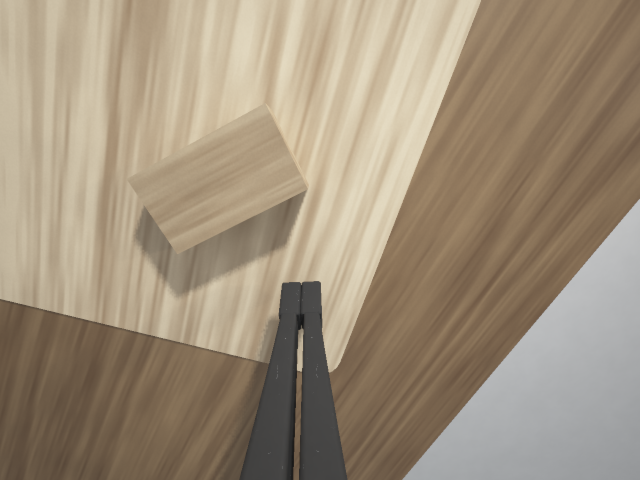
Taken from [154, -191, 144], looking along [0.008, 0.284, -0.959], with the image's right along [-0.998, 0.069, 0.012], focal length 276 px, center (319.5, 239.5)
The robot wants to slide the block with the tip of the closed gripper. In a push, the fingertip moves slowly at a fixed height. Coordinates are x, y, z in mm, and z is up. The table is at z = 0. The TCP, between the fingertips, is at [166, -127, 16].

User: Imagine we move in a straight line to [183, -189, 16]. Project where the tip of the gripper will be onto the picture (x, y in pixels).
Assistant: [250, 167]

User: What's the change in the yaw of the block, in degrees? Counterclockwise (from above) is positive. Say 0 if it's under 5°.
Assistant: 31
